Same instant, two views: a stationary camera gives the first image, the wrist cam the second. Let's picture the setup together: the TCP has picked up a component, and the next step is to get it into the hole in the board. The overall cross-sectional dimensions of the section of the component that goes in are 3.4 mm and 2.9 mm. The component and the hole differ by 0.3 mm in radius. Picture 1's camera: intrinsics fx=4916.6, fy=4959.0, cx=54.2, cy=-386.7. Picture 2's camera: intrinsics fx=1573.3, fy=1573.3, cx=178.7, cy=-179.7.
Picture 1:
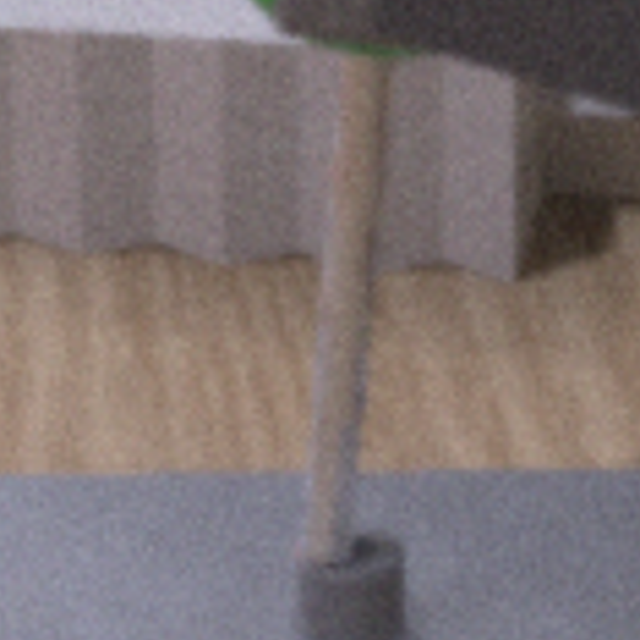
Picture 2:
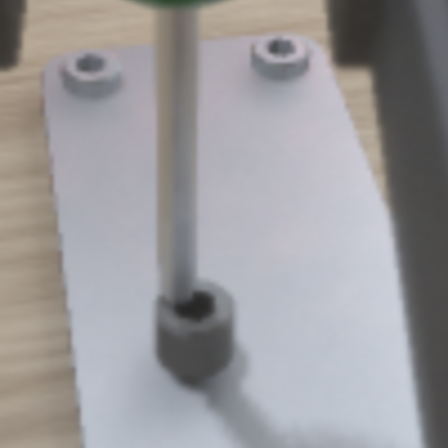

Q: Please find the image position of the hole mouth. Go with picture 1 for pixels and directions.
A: (350, 547)
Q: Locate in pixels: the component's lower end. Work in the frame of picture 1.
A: (325, 553)
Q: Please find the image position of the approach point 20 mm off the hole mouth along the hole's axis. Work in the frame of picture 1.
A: (348, 257)
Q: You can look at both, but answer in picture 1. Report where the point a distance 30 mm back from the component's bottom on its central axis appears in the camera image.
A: (363, 116)
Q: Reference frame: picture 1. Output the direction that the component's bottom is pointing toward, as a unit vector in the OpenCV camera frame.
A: [-0.06, 0.95, 0.30]
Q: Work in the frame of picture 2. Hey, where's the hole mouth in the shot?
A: (194, 304)
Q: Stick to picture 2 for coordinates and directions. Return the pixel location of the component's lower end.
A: (177, 290)
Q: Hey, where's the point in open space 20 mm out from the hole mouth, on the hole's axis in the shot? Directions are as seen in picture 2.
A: (196, 118)
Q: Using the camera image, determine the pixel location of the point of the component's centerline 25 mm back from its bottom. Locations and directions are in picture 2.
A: (176, 72)
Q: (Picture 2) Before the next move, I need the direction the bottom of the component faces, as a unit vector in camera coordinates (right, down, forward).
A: [0.00, 0.84, 0.54]
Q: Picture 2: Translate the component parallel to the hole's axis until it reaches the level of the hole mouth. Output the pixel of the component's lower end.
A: (177, 292)
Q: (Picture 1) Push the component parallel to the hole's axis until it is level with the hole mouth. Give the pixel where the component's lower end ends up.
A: (325, 557)
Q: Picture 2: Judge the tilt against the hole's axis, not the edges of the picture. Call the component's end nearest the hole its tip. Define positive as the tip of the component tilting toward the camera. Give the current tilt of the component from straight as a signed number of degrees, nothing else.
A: -5
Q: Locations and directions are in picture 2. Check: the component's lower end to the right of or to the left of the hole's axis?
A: left
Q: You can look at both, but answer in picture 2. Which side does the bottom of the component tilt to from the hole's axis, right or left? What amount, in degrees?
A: 0°
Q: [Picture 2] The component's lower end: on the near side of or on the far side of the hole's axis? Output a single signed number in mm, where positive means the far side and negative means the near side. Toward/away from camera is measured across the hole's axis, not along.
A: 1.4
